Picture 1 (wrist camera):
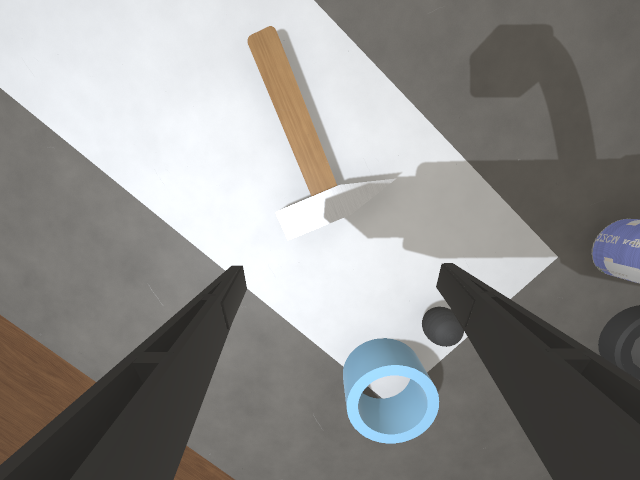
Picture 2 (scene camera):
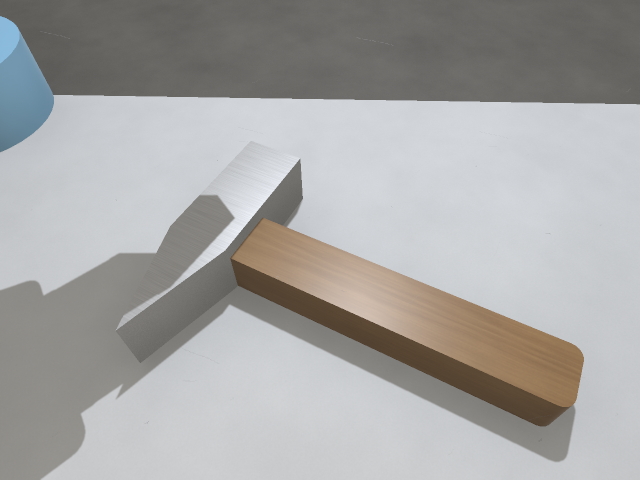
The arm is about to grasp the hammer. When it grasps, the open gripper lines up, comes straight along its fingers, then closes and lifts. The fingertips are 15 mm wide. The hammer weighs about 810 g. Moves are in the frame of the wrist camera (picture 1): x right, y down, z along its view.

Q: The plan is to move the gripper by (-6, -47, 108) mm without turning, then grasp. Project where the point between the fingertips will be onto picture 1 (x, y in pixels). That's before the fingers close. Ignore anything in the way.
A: (324, 210)

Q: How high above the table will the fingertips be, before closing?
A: 40 mm

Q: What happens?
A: The fingers miss it, and close on air.
